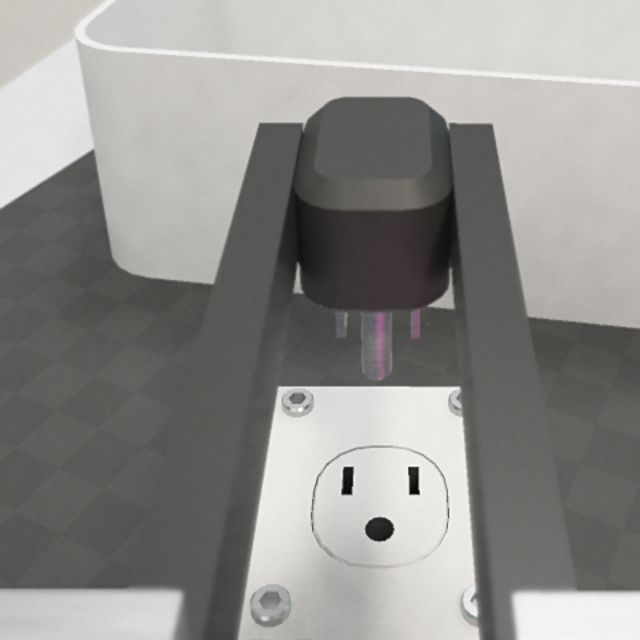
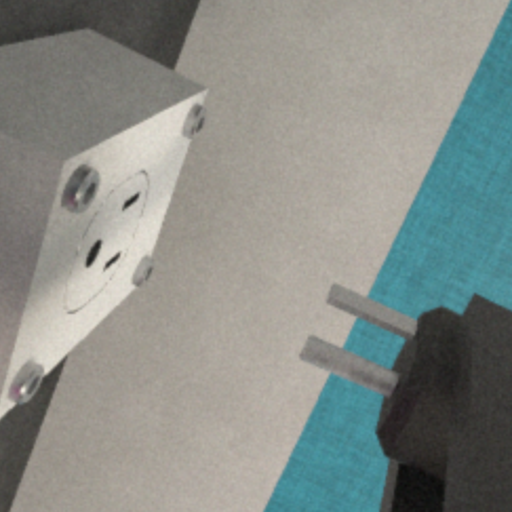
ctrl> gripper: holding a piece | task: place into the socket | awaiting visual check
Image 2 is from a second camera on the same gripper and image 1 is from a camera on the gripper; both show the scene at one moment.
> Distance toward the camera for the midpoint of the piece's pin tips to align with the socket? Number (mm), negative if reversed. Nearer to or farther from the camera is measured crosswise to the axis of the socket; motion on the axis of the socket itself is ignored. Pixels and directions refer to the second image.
-0.1

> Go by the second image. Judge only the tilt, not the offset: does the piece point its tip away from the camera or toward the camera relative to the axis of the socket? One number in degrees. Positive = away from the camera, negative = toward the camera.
0.0

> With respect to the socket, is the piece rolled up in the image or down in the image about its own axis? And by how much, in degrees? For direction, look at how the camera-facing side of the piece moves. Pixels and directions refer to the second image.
0.0°
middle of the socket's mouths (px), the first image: (380, 502)
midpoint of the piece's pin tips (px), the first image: (377, 347)
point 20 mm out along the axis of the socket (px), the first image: (379, 423)
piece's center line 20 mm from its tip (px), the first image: (376, 250)
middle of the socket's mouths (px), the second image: (109, 241)
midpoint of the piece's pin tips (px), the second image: (310, 331)
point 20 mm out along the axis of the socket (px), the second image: (219, 290)
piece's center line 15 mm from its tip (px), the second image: (385, 364)
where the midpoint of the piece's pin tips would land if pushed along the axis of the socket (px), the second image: (108, 241)
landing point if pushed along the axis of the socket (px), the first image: (380, 502)
